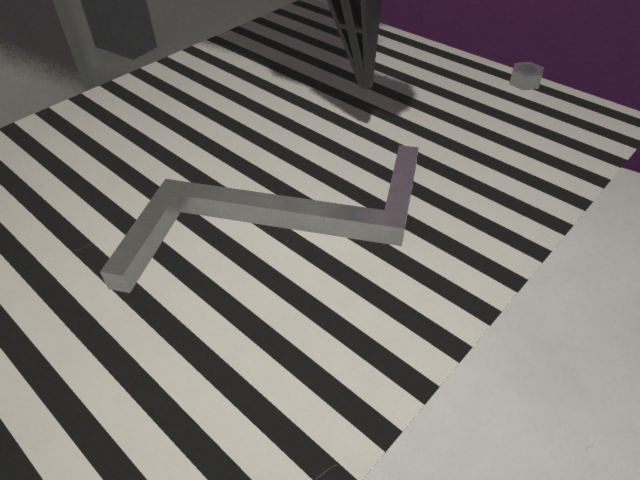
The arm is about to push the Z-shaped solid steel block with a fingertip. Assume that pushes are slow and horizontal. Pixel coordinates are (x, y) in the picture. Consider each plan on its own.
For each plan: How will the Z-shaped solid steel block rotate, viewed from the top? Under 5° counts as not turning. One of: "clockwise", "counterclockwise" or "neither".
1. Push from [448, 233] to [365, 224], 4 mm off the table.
neither
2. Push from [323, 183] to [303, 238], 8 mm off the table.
clockwise
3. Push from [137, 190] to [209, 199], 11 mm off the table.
neither
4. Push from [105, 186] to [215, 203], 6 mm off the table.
neither
